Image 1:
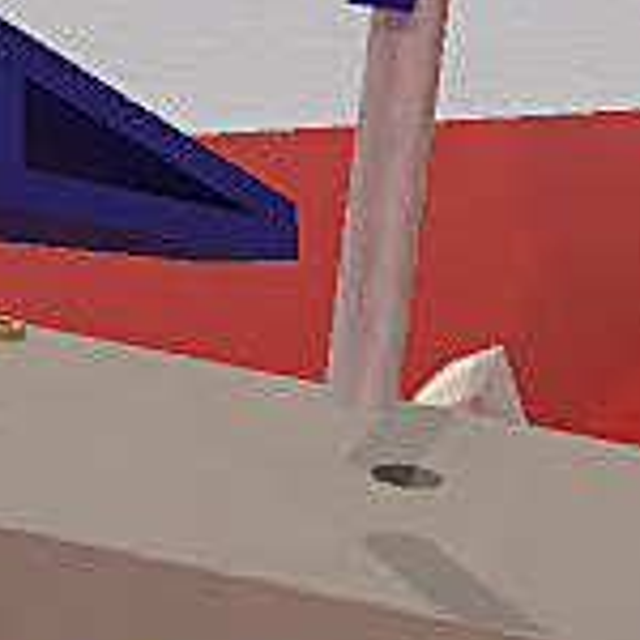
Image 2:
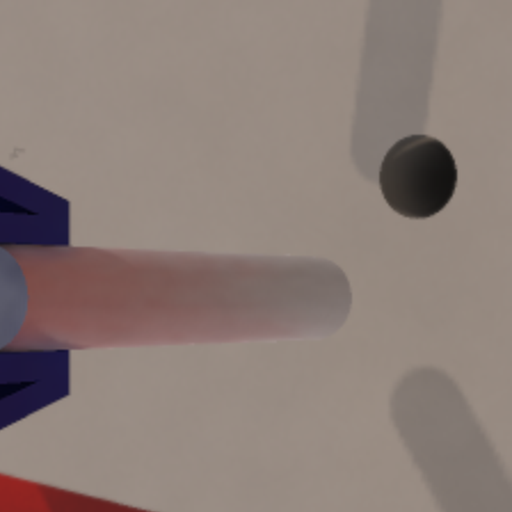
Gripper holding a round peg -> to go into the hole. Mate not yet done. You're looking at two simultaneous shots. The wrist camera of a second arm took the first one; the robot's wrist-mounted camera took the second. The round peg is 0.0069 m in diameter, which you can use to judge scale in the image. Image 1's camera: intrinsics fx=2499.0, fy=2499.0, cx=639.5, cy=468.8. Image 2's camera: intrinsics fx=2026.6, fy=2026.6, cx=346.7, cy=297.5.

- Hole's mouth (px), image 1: [407, 476]
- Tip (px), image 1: [360, 401]
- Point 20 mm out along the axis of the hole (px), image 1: [433, 285]
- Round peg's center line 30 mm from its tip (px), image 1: [399, 90]
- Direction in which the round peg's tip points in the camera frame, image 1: [-0.15, 0.94, 0.31]
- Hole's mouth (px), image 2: [417, 176]
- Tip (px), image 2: [314, 297]
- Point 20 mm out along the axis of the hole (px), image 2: [317, 162]
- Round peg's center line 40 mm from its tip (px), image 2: [45, 297]
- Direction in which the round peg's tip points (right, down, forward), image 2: [0.43, 0.00, 0.90]
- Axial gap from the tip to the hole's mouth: 0.0104 m
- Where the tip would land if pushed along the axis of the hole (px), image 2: [366, 297]
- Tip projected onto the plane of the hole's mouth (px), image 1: [347, 503]

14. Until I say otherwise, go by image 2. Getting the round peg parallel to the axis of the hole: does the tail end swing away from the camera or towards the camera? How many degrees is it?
0 degrees

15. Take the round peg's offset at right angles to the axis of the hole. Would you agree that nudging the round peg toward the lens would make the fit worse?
No

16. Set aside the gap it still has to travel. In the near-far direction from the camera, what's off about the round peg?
It's too far from the camera.
